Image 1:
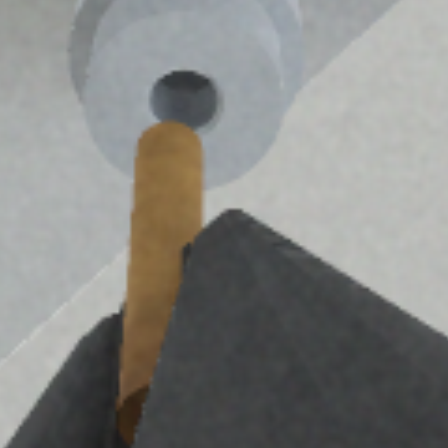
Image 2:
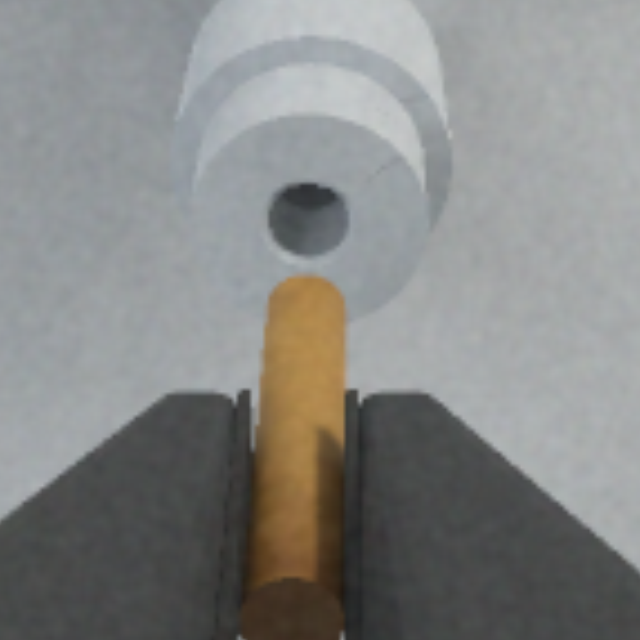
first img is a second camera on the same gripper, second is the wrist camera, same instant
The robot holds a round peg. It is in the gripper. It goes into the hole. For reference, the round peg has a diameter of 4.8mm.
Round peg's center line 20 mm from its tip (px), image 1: (164, 315)
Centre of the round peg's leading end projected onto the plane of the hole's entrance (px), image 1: (173, 94)
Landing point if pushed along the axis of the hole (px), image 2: (309, 239)
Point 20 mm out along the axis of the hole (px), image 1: (176, 239)
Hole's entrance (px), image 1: (183, 103)
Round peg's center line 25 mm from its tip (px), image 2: (294, 560)
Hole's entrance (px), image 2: (308, 223)
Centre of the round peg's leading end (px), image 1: (169, 151)
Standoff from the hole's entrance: 9.3 mm

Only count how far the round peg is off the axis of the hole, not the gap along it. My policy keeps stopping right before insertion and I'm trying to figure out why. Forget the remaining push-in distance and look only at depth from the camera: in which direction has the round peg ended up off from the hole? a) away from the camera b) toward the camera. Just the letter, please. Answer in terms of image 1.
b

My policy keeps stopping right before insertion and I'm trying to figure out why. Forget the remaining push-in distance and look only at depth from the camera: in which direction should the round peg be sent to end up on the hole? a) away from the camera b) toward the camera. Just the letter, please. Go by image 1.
a

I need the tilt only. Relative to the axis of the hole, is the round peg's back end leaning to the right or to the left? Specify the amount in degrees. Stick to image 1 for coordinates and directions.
Right, 1°
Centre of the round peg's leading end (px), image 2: (306, 310)
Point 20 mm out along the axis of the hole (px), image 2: (302, 390)
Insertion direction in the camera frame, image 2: [0.00, -0.34, 0.94]
